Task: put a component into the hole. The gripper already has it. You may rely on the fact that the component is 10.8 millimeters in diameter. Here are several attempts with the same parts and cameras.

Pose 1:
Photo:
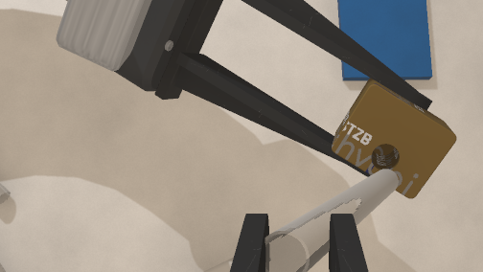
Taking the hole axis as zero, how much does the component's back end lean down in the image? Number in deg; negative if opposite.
-8
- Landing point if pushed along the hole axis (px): [385, 178]
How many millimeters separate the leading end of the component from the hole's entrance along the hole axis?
Hard to tell from nearly end-on: roughly 0 to 16 mm. A look from the side would settle it.

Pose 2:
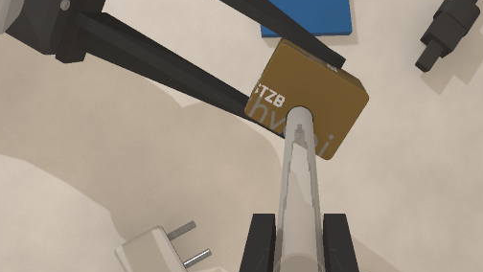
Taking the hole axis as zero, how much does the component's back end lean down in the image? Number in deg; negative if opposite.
0
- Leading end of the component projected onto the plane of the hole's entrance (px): [299, 119]
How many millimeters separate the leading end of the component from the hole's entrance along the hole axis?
Hard to tell from nearly end-on: roughly 0 to 11 mm. A look from the side would settle it.

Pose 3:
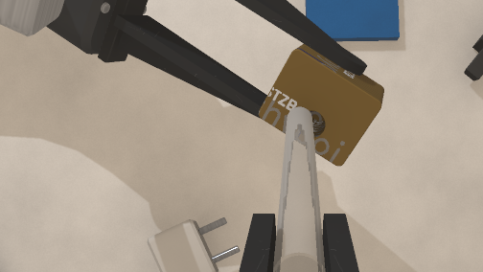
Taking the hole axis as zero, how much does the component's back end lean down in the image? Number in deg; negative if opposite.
0
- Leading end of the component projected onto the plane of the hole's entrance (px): [300, 118]
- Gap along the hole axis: 1 mm

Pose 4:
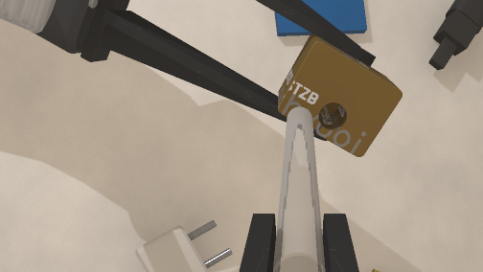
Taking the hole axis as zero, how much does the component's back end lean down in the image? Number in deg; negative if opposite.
0
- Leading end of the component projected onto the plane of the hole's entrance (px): [299, 119]
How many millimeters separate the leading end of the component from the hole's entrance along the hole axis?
Hard to tell from nearly end-on: roughly 0 to 11 mm. A look from the side would settle it.

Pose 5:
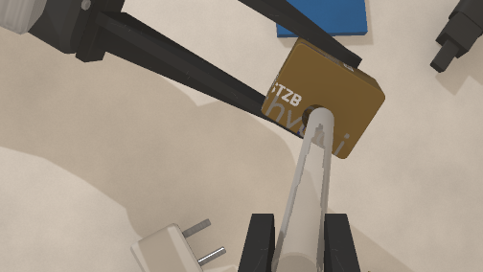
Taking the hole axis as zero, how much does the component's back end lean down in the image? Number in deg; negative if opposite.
0
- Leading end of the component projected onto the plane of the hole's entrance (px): [321, 118]
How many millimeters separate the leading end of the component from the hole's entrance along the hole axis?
Hard to tell from nearly end-on: roughly 0 to 13 mm. A look from the side would settle it.

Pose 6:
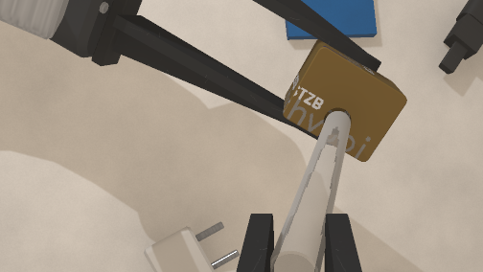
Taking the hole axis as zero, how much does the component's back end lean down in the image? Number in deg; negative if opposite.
-1
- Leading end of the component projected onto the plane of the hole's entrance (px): [337, 121]
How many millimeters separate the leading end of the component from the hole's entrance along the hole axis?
Hard to tell from nearly end-on: roughly 0 to 14 mm. A look from the side would settle it.
